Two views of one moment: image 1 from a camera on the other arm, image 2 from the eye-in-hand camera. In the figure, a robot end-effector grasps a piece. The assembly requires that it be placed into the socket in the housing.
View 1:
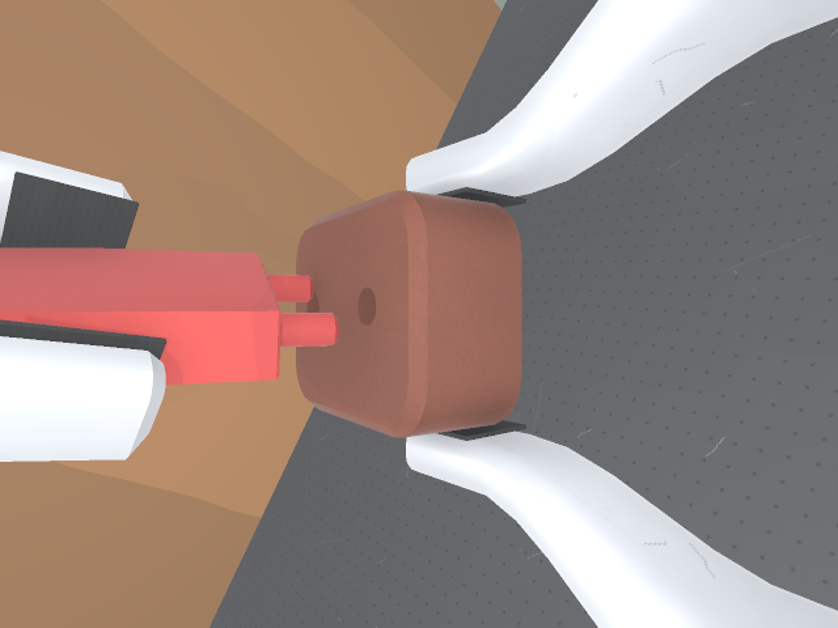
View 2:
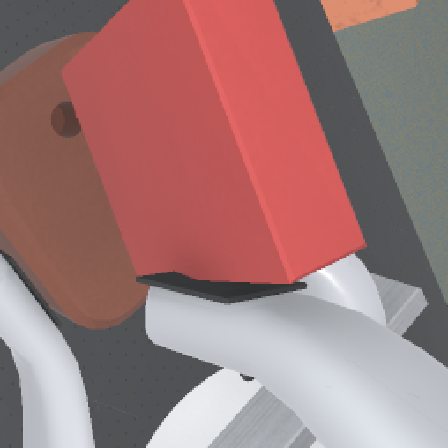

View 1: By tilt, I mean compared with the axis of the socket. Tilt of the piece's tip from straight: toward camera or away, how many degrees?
Toward, 12°
